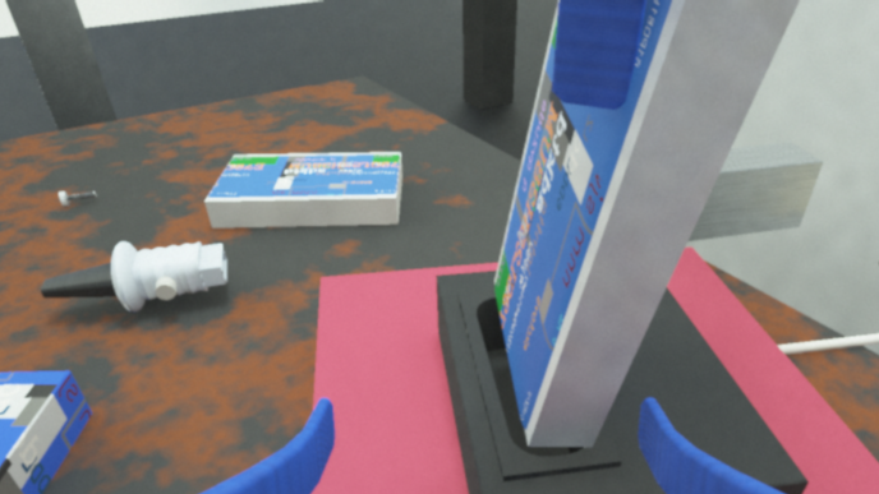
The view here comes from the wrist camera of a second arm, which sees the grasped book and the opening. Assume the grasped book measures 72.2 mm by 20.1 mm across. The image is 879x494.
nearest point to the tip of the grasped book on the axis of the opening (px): (528, 353)
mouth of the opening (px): (527, 364)
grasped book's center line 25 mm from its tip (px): (556, 290)
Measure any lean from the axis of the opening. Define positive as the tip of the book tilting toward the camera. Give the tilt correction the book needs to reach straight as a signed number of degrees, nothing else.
3.0
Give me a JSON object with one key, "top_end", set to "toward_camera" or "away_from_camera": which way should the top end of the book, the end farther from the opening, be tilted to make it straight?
{"top_end": "away_from_camera"}
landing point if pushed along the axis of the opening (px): (536, 363)
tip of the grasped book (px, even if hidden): (536, 352)
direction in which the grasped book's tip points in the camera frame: [-0.15, 0.74, 0.66]
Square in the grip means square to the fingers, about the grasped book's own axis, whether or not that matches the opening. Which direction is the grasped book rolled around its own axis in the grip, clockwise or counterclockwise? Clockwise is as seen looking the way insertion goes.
counterclockwise
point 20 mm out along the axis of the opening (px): (531, 313)
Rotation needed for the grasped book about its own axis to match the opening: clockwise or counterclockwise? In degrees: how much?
3.0° counterclockwise
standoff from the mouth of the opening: 4.6 mm
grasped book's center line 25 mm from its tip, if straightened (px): (542, 286)
